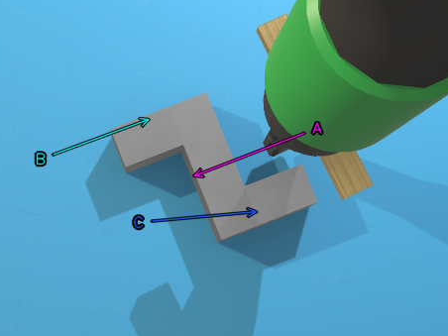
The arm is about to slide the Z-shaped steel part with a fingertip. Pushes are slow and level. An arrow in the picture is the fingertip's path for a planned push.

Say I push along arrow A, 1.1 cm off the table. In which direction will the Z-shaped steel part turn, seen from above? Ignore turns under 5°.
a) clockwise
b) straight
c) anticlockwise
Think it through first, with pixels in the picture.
The push goes from (304, 133) to (194, 175).
In the picture, it goes mostly left.
The center of mass is at (212, 168).
The push's line passes through the center of mass.
Pushing left, through the center of mass, slides it with almost no turn.
Answer: b
